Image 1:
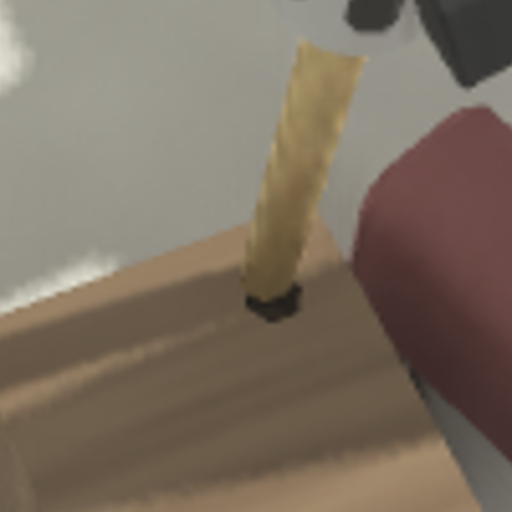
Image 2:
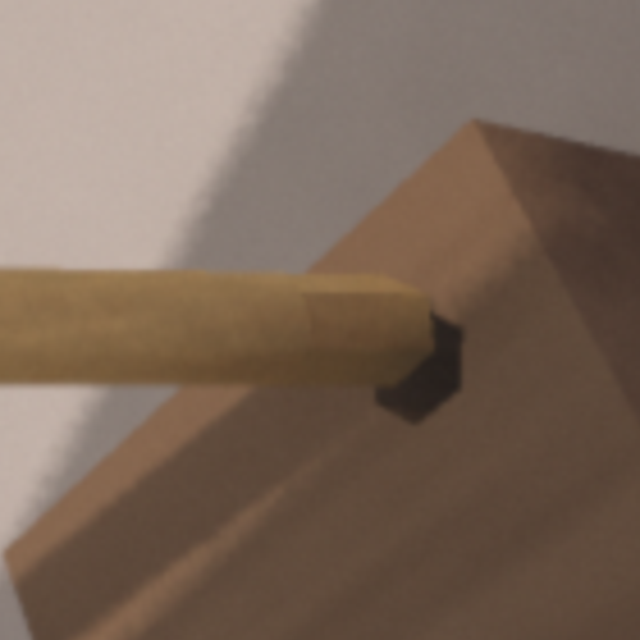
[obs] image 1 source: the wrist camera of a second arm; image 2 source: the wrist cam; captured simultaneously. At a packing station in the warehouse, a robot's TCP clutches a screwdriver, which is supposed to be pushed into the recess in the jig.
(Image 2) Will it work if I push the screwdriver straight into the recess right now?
Not yet. Swing the screwdriver's tail end 8° up in the image and 7° away from the camera, pivoting on its tip. Shift the screwdriver 2 mm down in the image and 2 mm toward the camera. Then guide it straight in.
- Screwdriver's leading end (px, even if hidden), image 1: (265, 277)
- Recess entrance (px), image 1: (273, 297)
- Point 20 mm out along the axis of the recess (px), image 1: (281, 208)
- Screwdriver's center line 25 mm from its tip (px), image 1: (288, 200)
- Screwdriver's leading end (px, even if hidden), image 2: (393, 329)
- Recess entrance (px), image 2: (417, 365)
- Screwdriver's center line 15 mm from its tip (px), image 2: (195, 328)
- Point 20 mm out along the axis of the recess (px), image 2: (128, 309)
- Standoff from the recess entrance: 1 mm
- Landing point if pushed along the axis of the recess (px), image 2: (402, 331)
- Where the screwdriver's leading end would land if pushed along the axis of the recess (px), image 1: (265, 280)
